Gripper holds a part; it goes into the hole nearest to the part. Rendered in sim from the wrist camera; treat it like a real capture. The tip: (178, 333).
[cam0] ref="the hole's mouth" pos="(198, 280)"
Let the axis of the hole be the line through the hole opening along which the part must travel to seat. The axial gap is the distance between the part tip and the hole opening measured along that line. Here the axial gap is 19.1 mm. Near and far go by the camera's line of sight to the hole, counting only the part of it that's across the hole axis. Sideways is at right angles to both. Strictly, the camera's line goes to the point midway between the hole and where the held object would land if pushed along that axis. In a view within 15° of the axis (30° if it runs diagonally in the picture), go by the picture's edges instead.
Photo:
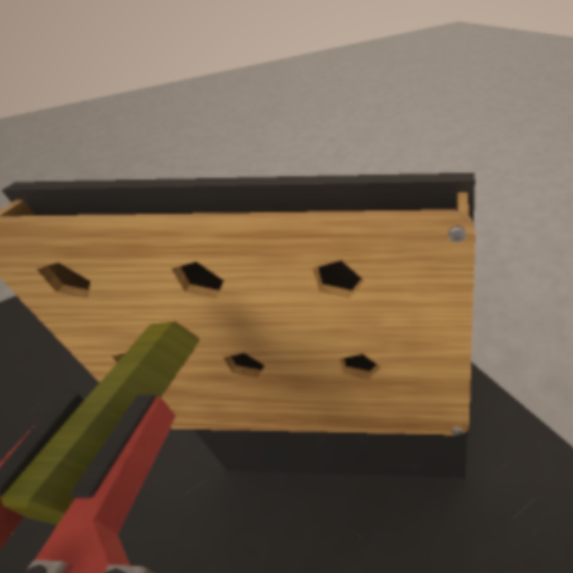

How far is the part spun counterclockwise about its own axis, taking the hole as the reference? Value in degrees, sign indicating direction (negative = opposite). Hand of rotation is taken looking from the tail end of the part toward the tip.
-3

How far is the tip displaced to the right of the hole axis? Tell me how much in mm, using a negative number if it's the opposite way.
4.1

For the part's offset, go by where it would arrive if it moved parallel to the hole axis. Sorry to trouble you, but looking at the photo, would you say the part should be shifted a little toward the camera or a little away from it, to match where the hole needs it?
toward

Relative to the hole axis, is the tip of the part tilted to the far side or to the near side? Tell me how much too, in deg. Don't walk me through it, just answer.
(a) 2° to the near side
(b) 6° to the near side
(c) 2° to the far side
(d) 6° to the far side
b
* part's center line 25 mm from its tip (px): (121, 406)
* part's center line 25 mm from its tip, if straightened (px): (129, 405)
